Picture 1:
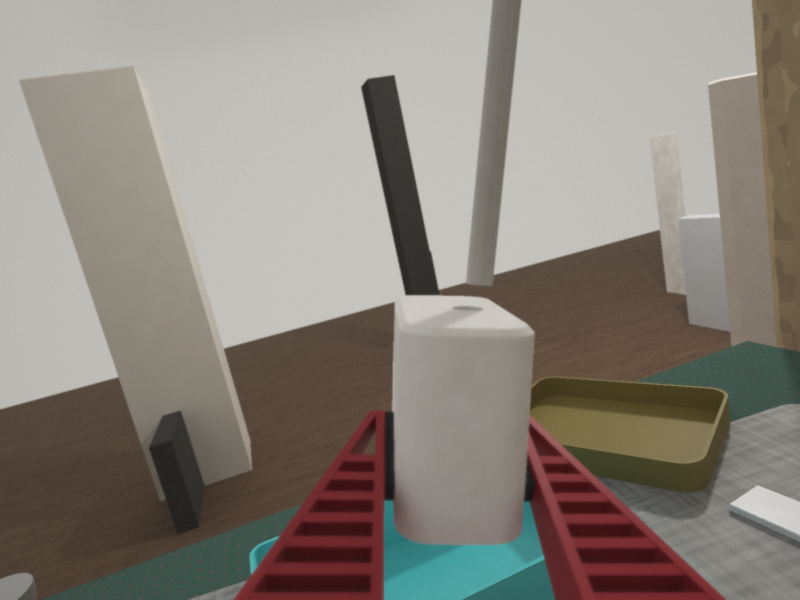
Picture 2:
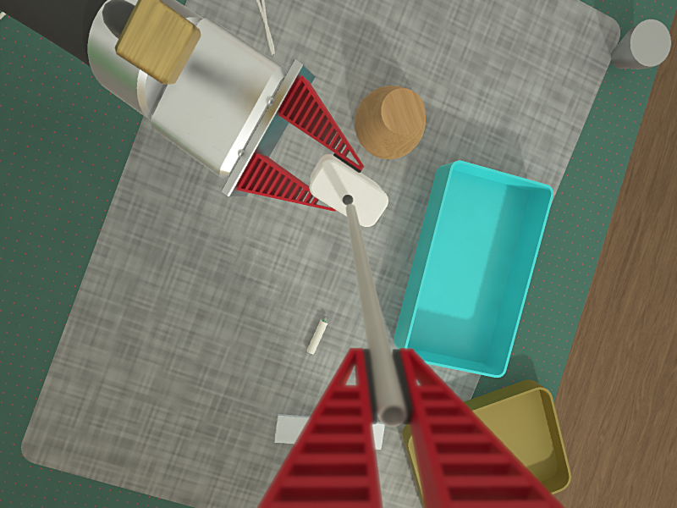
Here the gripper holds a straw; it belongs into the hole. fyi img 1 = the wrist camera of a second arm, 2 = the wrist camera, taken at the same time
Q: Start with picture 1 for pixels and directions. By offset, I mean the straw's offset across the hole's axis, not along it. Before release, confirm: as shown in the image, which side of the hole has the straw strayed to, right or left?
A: Right
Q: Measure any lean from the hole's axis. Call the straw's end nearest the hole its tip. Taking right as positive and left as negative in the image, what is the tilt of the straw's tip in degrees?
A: -3°
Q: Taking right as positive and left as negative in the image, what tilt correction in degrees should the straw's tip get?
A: 3°
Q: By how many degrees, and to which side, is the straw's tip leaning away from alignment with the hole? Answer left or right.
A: 3 degrees, left
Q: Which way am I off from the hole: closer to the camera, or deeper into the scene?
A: Deeper into the scene.
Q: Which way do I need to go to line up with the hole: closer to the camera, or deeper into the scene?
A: Closer to the camera.
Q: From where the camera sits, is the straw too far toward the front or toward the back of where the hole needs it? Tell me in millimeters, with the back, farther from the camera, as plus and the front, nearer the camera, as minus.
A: +3.5 mm
